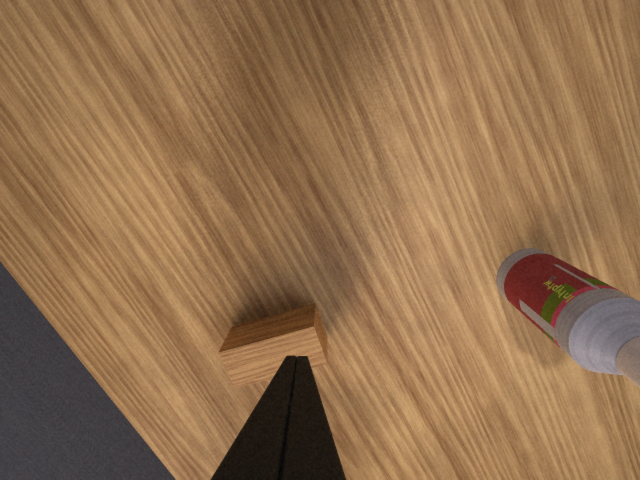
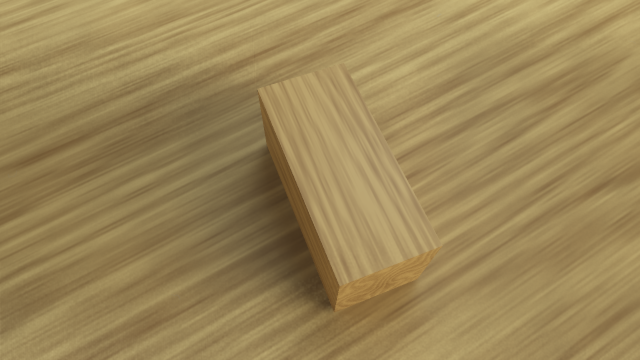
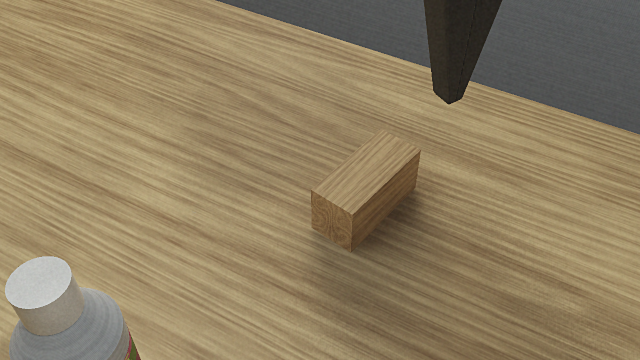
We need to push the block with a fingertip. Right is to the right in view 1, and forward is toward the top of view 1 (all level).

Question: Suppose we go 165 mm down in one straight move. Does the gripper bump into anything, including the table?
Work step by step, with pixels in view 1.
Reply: Path of the gripper's tip: (297, 367) to (314, 240)
Height above the table: 191 mm to 26 mm
Nothing is in the way.
Answer: No.
